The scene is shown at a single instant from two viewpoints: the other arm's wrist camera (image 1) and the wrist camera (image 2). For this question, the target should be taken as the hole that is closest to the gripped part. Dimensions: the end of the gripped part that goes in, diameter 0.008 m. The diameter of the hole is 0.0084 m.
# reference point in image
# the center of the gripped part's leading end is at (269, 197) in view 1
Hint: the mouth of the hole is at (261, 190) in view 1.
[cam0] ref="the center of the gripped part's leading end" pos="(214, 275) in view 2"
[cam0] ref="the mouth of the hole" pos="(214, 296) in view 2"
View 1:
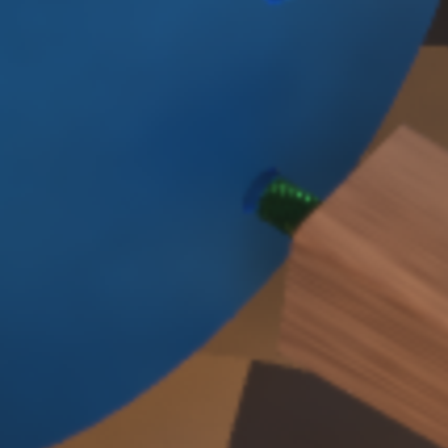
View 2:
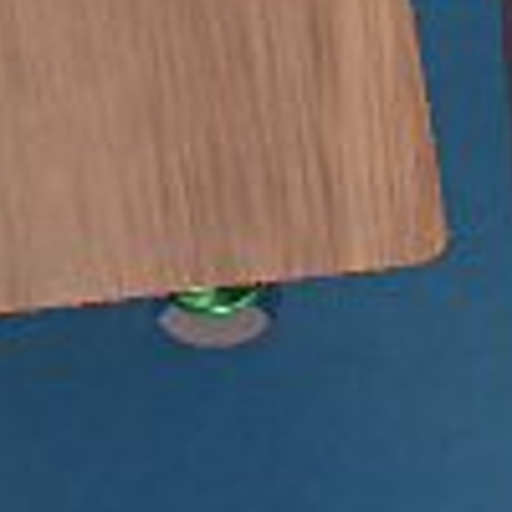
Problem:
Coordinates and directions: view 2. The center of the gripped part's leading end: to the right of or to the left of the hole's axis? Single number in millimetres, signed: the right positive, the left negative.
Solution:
0.0
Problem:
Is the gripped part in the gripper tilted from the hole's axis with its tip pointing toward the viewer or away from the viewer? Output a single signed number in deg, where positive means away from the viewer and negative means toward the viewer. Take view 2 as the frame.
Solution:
+1
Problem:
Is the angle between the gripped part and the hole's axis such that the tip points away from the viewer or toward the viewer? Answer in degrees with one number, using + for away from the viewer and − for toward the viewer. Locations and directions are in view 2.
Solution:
+1
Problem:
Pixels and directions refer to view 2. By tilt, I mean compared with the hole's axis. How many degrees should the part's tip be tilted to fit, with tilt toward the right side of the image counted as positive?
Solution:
-7°
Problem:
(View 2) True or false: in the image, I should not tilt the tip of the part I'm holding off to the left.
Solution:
False
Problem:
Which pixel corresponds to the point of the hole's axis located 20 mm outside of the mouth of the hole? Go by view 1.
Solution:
(355, 262)
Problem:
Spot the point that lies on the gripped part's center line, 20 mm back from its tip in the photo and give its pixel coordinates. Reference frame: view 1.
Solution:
(374, 259)
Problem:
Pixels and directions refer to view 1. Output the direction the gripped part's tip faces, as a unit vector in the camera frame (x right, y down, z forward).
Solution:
[-0.77, -0.46, 0.44]
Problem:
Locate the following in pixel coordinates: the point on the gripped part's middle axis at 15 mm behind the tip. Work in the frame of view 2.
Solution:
(187, 102)
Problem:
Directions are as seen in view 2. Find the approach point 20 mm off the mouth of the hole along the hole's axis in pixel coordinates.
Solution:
(216, 61)
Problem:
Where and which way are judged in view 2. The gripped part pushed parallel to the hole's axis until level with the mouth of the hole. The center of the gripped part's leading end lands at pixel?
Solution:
(213, 295)
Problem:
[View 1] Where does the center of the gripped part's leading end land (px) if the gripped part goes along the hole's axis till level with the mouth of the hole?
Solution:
(261, 190)
